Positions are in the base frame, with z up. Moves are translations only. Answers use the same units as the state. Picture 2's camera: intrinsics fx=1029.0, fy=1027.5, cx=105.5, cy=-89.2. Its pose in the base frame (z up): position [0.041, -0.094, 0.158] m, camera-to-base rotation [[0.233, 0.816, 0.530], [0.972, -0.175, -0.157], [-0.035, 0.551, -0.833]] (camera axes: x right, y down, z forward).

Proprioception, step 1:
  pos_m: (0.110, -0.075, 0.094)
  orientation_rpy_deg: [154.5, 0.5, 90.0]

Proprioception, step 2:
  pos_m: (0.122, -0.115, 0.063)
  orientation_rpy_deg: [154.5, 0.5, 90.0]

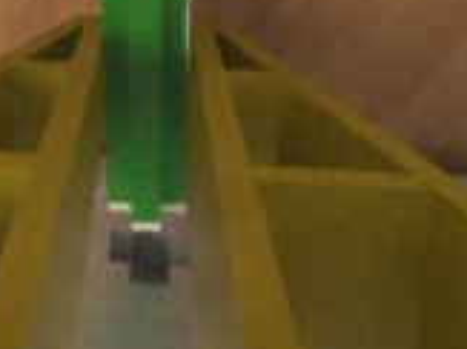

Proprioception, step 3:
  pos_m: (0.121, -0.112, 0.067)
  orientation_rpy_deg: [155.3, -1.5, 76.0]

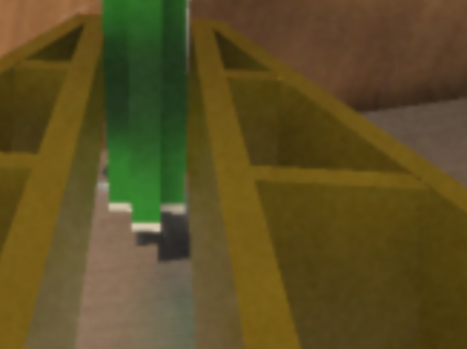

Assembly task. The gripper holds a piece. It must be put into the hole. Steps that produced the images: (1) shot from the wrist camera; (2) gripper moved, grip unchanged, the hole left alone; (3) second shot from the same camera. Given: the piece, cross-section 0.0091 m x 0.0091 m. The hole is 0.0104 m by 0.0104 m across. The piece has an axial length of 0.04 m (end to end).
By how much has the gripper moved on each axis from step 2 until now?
(-0.001, 0.003, 0.004)
